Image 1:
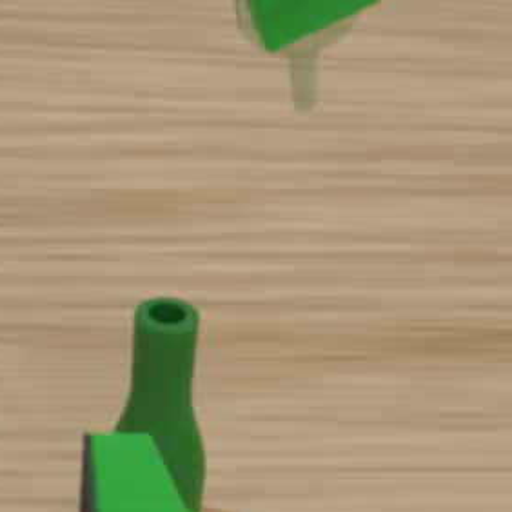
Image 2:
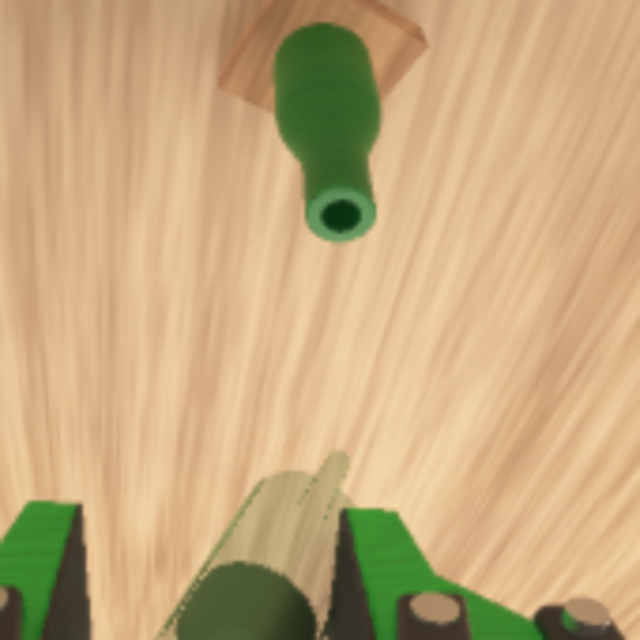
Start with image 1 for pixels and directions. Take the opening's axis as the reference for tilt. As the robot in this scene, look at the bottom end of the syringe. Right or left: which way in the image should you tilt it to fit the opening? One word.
left
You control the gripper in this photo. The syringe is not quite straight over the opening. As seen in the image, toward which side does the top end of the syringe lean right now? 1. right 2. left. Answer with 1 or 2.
2
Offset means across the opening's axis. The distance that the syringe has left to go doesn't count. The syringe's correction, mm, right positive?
-17 mm
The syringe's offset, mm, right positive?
17 mm
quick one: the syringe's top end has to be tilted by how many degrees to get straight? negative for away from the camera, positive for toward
-26°
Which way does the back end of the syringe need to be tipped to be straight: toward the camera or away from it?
The back end needs to be tipped away from the camera.
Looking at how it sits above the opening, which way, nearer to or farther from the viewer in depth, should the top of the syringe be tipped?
Away from the viewer
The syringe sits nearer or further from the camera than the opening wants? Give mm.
Further, 4 mm.
